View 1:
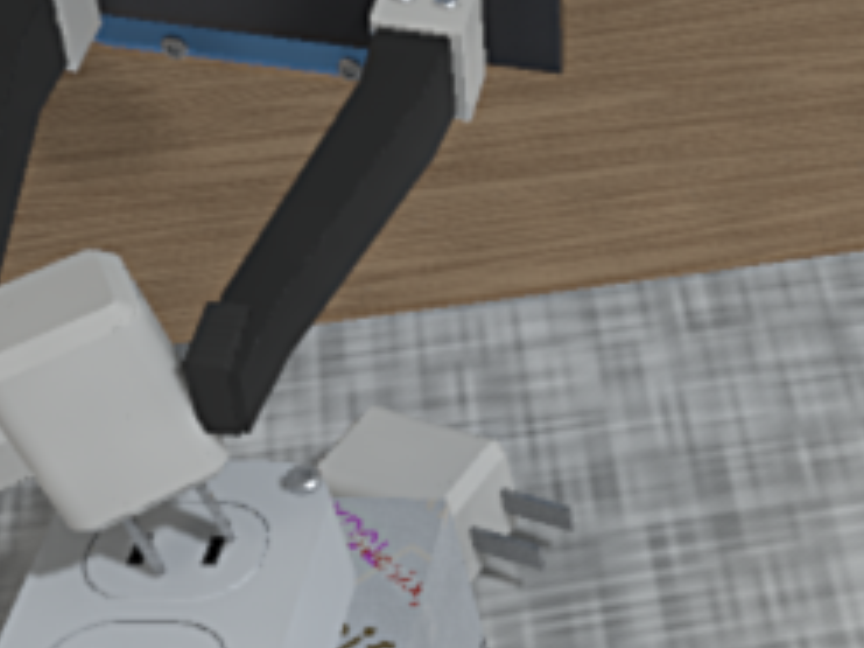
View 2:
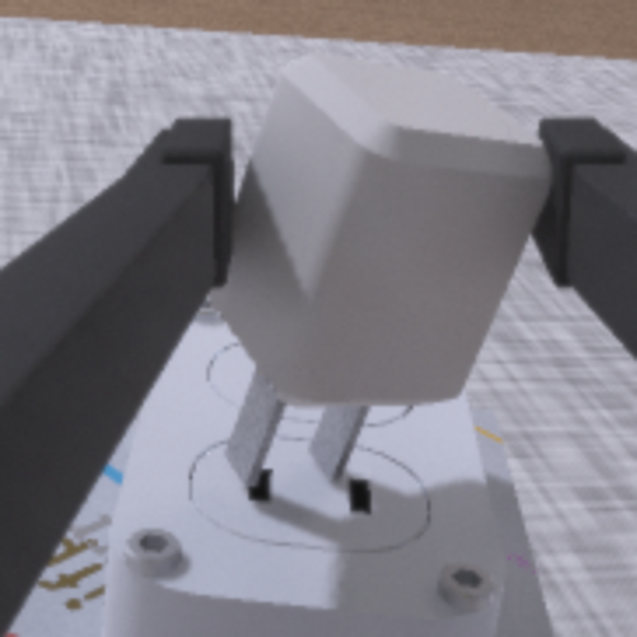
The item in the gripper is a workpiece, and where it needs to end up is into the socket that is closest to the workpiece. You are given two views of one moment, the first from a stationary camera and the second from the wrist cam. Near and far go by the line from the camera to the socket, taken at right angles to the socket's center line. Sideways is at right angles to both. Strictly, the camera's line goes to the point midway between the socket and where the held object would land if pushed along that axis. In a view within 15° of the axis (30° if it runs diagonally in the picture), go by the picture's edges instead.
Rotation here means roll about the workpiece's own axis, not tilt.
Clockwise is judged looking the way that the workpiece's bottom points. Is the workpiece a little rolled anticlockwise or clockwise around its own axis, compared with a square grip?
Anticlockwise

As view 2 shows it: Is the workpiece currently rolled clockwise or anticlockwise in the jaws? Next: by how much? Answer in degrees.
Anticlockwise, 28.8 degrees
